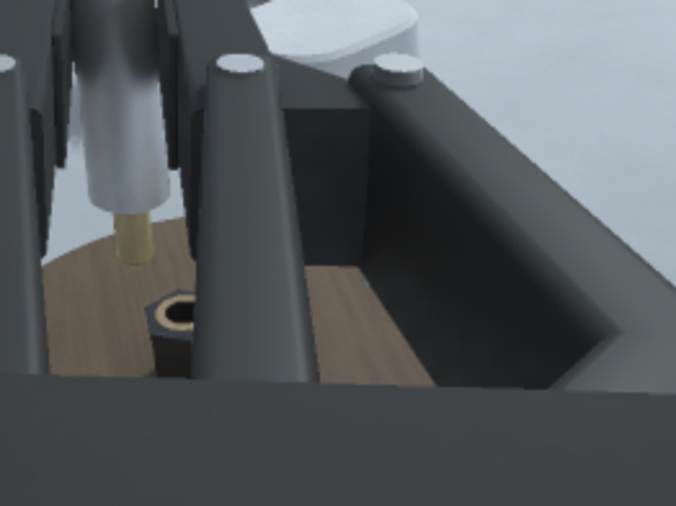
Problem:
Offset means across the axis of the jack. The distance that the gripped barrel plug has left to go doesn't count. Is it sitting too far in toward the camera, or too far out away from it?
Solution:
Too far out away from it

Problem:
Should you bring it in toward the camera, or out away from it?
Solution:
In toward the camera

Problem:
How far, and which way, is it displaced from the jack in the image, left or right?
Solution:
5.7 mm left

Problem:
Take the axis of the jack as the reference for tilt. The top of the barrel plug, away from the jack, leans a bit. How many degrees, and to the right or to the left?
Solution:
4° to the right

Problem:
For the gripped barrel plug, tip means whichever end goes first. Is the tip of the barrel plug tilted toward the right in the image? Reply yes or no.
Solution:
no
